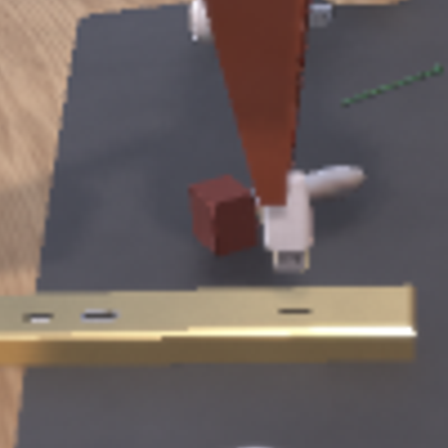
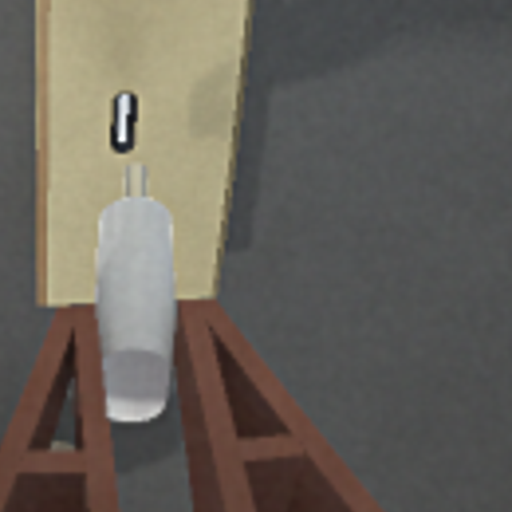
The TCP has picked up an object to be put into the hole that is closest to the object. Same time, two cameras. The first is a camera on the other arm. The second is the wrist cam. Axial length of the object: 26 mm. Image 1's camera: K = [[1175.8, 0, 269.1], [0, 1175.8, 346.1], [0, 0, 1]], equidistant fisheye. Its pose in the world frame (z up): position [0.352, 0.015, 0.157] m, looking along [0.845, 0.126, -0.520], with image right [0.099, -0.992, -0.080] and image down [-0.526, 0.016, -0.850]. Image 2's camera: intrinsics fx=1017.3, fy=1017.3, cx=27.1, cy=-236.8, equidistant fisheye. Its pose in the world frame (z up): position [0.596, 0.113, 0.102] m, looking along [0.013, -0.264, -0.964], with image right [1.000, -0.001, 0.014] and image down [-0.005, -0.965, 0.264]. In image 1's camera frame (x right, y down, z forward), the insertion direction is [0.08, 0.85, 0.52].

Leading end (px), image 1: (291, 268)
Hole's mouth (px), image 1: (295, 311)
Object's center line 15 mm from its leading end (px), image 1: (286, 216)
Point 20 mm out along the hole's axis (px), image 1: (289, 240)
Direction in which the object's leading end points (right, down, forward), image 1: [0.09, 0.79, 0.61]
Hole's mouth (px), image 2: (124, 123)
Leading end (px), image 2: (134, 193)
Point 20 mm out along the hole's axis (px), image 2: (143, 242)
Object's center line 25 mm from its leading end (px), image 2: (132, 379)
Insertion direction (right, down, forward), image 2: [-0.01, -0.26, 0.96]
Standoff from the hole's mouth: 13 mm
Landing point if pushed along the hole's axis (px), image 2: (122, 123)
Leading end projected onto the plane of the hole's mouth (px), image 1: (294, 311)

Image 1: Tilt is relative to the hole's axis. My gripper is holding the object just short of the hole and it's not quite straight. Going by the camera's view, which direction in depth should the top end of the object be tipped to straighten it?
Away from the camera

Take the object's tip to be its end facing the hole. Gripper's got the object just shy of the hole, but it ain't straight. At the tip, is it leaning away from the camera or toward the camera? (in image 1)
Away

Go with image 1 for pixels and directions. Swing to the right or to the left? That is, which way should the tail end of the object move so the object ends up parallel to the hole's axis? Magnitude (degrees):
Right, 1°
